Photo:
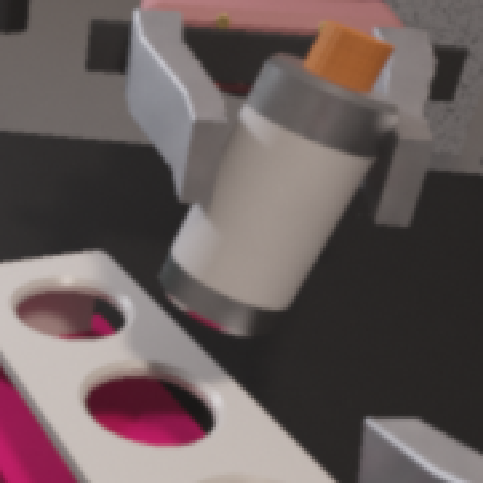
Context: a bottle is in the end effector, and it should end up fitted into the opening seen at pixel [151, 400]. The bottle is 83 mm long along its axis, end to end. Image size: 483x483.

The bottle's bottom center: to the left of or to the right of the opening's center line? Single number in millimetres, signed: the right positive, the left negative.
+12
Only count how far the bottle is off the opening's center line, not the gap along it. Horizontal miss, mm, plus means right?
12 mm
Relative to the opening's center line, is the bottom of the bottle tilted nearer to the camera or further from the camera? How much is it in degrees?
Nearer, 8.5 degrees
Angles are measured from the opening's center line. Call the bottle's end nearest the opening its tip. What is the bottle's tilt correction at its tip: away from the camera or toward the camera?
The tip needs 8.5° away from the camera.
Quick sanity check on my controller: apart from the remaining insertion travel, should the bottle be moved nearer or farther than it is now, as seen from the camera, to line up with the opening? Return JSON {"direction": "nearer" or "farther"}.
{"direction": "nearer"}
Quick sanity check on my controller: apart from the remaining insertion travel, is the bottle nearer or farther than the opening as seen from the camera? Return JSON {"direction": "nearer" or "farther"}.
{"direction": "farther"}
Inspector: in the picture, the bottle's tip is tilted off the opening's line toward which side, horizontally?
Left
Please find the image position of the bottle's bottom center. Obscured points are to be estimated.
[213, 305]
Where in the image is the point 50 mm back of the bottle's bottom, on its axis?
[297, 150]
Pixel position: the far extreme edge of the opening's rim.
[159, 365]
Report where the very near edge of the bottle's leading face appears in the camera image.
[213, 326]
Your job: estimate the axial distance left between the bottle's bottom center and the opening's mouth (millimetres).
27 mm
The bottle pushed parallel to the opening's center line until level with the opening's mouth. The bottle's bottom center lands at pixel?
[198, 380]
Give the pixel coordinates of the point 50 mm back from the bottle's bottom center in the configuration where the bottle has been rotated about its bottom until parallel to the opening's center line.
[247, 145]
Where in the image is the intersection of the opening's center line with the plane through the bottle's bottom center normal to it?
[165, 324]
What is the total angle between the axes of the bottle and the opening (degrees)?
17.5 degrees
